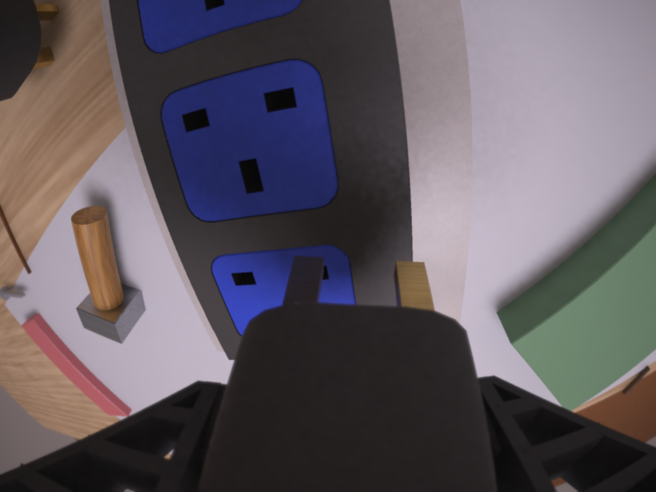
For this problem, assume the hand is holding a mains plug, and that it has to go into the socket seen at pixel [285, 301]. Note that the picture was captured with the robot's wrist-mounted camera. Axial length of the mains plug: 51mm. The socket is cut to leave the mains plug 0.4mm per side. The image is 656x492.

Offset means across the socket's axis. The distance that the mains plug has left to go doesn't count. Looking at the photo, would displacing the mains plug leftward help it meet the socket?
Yes

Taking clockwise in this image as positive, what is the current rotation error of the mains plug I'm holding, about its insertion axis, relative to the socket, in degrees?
+9.5°

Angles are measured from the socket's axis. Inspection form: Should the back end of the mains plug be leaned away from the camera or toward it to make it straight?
The back end should be leaned 7.0° toward the camera.

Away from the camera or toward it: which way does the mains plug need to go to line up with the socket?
away

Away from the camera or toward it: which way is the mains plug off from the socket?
toward
